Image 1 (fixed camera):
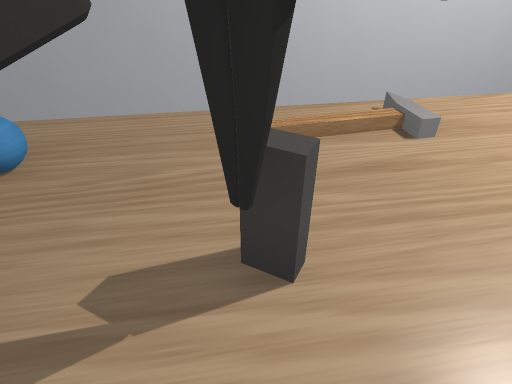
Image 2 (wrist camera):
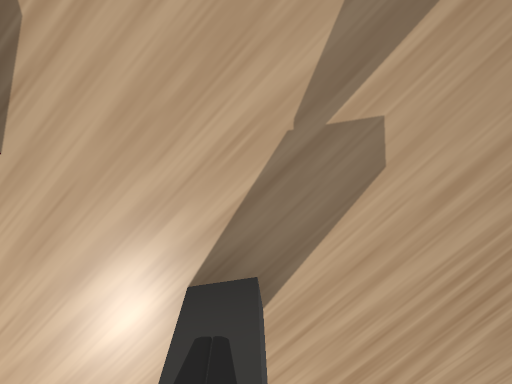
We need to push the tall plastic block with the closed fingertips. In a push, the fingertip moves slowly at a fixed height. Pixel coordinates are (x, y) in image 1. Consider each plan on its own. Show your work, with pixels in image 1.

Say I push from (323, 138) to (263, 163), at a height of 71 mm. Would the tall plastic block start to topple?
Center of mass: (275, 208)
The push is 71 mm up, and the edge of the base is 11 mm past the center of mass.
Tipping takes table friction over about 0.2, and most tables have more.
Answer: Yes.

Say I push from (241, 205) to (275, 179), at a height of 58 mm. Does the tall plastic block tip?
Center of mass: (275, 208)
The push is 58 mm up, and the edge of the base is 10 mm past the center of mass.
Tipping takes table friction over about 0.2, and most tables have more.
Answer: Yes
